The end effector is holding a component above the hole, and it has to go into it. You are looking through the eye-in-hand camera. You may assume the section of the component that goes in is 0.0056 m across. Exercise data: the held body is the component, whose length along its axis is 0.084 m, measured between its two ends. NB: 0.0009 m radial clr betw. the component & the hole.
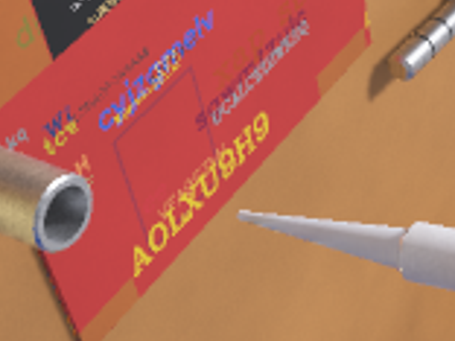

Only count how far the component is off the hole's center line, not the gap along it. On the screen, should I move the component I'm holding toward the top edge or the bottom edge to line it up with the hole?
bottom
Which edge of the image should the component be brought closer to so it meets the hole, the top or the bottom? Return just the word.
bottom
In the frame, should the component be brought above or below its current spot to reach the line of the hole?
Below
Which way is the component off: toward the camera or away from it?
Away from the camera, 24.1 mm.
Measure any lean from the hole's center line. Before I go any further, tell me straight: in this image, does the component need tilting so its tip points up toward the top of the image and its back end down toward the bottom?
Yes
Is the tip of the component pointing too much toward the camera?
No
